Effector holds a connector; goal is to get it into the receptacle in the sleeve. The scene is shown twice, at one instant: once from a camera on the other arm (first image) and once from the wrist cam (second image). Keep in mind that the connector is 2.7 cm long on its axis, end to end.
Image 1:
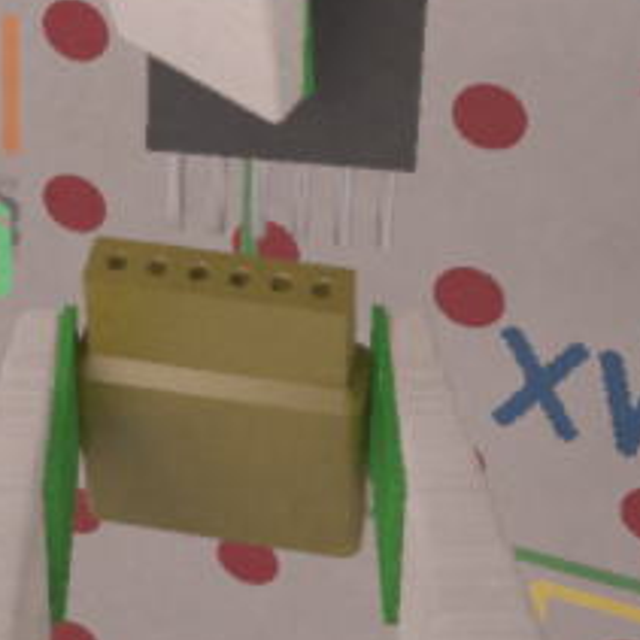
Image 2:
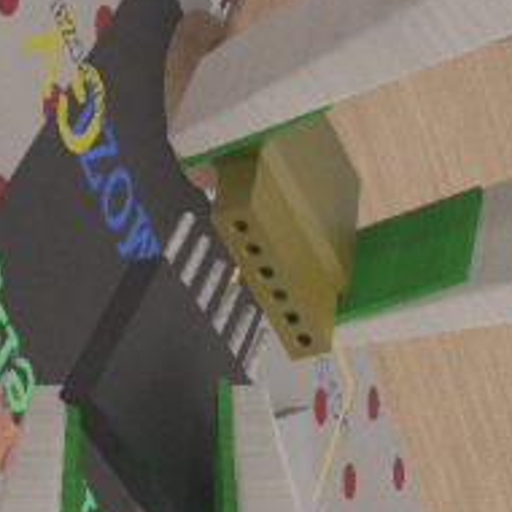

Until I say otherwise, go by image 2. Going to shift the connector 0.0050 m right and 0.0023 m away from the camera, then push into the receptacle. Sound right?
Not yet. Swing the connector's rear end 12° right and 8° towards the camera, pivoting on its leading end. Twist it 4° clockwise, as seen from its rear end. Then make that move, and guide it straight in.
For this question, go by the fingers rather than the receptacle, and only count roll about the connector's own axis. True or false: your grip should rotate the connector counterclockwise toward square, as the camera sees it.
False
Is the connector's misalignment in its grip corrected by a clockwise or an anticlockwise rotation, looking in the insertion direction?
Clockwise
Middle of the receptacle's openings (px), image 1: (219, 274)
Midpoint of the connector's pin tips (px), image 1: (279, 235)
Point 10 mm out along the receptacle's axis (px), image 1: (215, 188)
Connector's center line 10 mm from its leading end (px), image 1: (283, 130)
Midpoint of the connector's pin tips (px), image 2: (228, 275)
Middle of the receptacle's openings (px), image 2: (271, 285)
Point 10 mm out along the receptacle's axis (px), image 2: (261, 349)
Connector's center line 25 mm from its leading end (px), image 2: (140, 455)
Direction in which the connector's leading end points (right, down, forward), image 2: [0.38, -0.56, 0.74]
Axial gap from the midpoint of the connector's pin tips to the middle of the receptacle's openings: 0.0023 m
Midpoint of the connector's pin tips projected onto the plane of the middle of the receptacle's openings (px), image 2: (230, 261)
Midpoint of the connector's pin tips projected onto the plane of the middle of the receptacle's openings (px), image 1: (279, 254)
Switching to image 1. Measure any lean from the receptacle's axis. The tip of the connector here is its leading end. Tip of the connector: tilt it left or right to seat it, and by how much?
Right by 3°
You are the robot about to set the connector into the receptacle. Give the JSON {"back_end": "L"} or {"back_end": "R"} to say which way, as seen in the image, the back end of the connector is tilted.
{"back_end": "R"}
